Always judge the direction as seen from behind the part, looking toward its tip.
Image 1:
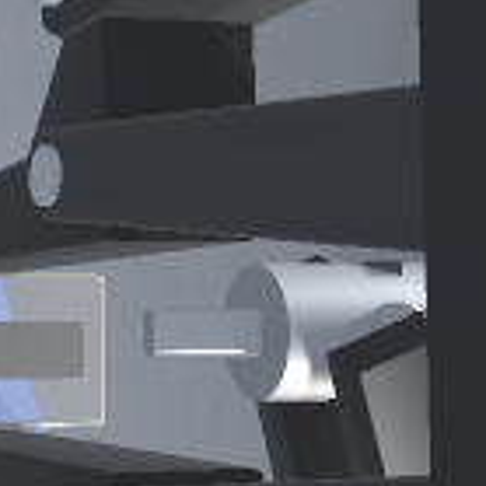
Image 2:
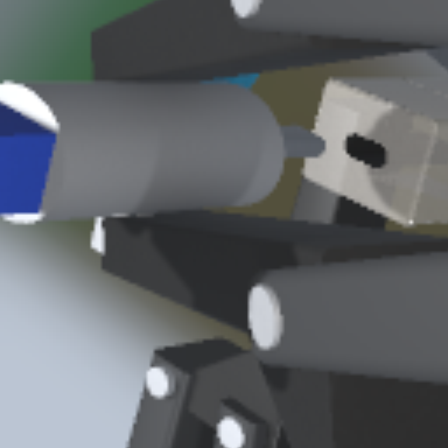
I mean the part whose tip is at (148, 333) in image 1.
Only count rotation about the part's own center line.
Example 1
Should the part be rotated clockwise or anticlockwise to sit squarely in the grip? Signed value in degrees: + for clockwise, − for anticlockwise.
-23
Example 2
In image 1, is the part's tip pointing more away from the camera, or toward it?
Toward
